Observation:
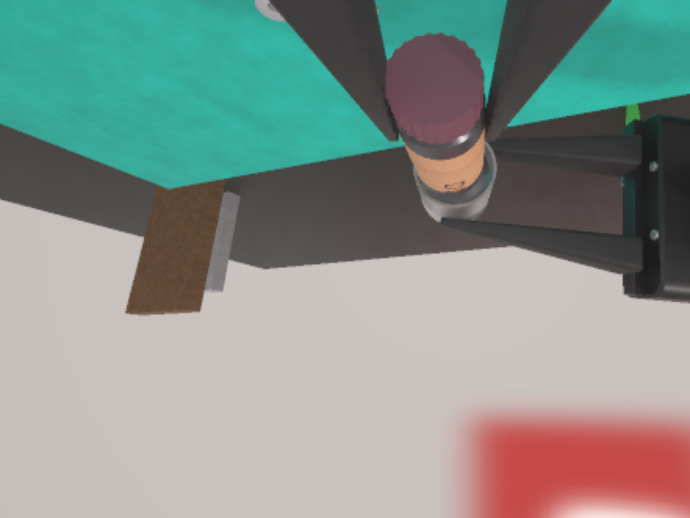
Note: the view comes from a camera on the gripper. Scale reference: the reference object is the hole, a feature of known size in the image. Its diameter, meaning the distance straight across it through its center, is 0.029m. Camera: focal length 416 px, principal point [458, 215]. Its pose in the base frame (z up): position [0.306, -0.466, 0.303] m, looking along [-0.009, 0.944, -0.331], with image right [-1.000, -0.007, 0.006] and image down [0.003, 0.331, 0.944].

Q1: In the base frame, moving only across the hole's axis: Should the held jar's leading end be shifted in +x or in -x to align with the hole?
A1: -x
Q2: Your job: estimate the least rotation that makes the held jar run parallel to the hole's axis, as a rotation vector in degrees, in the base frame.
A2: [0, 0, -3]
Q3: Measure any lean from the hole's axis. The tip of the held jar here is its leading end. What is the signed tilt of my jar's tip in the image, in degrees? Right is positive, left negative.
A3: 3°
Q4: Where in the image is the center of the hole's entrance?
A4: [455, 166]
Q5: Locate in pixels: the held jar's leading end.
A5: [450, 165]
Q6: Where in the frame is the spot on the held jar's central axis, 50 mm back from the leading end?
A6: [439, 111]
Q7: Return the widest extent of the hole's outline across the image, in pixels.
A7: 68 px
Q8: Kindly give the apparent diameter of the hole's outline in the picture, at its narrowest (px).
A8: 64 px
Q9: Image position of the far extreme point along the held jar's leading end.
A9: [449, 139]
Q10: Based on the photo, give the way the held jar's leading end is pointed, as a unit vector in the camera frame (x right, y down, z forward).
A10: [0.04, 0.21, 0.98]
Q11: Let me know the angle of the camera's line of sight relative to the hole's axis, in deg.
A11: 19 deg
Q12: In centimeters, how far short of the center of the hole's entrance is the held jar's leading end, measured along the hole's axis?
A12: 0.3 cm
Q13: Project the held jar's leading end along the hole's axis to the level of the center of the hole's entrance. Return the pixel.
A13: [450, 168]
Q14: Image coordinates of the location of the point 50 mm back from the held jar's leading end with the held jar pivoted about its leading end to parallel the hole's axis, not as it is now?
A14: [448, 111]
